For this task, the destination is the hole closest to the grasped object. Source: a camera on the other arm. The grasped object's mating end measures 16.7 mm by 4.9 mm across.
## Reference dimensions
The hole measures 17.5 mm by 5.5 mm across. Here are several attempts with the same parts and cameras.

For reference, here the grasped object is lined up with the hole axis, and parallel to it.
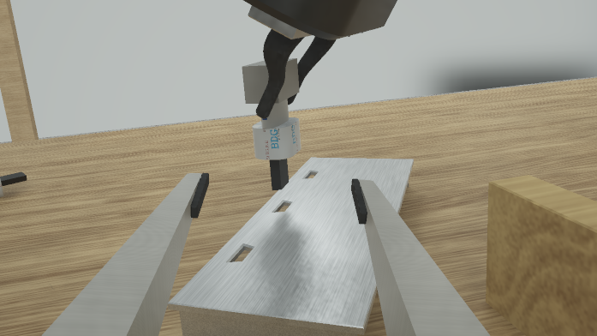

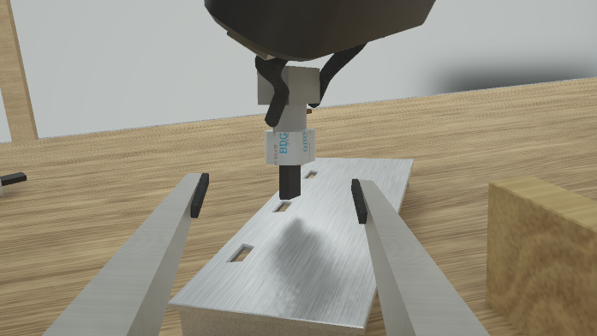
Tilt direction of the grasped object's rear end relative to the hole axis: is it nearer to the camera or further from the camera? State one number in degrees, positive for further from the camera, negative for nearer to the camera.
8
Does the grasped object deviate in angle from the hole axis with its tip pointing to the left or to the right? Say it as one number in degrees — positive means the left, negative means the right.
4
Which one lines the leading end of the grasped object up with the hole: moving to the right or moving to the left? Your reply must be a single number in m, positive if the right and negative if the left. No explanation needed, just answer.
-0.0050
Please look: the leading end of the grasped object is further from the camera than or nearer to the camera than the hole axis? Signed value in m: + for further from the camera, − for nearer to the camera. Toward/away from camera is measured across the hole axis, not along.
-0.0132
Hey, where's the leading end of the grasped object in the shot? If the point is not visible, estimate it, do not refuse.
(291, 197)
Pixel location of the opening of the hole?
(282, 206)
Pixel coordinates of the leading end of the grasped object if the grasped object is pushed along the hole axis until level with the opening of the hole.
(292, 214)
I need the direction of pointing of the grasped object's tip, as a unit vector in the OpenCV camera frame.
[0.01, 0.99, 0.11]

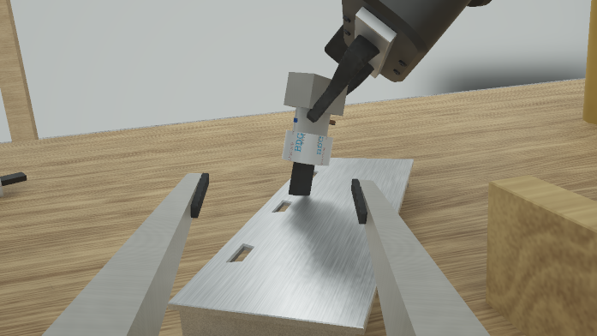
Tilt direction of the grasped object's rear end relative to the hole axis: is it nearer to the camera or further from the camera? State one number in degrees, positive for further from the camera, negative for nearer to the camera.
13
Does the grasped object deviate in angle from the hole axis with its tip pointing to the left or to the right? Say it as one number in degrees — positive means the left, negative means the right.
14
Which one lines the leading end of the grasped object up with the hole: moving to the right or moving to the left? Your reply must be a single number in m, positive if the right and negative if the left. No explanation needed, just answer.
-0.0105
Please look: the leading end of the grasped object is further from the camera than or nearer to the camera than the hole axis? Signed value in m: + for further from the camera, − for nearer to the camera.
0.0094
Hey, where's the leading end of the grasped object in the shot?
(300, 195)
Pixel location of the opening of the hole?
(282, 206)
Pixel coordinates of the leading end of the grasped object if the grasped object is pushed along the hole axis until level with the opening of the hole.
(300, 199)
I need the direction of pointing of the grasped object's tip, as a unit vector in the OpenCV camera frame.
[-0.16, 0.99, 0.02]

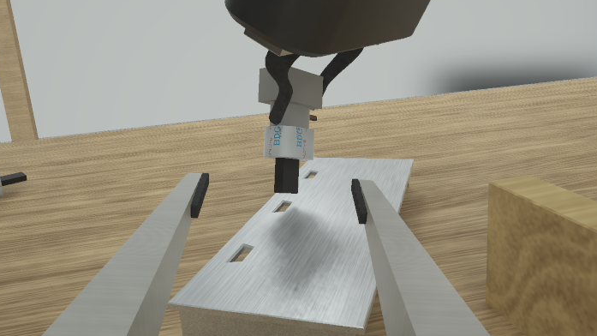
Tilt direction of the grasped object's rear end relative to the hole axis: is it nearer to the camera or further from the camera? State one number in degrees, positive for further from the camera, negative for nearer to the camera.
19
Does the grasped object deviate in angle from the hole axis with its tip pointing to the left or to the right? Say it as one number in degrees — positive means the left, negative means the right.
7
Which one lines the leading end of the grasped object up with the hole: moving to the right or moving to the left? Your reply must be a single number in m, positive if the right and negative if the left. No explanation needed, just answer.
-0.0030
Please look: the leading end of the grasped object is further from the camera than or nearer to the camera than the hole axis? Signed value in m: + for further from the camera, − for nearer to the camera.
-0.0010
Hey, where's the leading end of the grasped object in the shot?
(287, 193)
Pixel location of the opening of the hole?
(282, 206)
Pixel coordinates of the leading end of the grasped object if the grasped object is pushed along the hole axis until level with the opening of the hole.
(288, 206)
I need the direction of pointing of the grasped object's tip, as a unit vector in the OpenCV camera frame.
[-0.04, 0.99, -0.09]

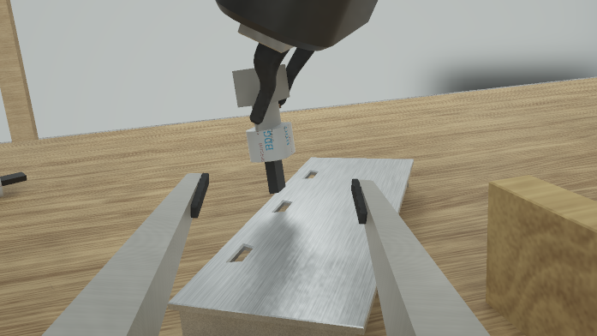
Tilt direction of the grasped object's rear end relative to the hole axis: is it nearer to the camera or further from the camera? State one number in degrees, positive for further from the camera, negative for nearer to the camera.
5
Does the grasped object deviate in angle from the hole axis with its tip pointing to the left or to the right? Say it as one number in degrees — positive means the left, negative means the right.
-4
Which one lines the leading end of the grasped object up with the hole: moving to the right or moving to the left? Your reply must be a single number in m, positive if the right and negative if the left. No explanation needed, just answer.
0.0019
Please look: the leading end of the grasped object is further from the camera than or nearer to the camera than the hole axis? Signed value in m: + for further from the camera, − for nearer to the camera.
0.0009
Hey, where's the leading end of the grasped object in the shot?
(278, 189)
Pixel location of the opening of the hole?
(282, 206)
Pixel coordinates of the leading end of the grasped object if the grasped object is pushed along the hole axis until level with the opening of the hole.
(279, 206)
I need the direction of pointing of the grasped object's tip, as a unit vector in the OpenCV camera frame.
[0.14, 0.98, 0.15]
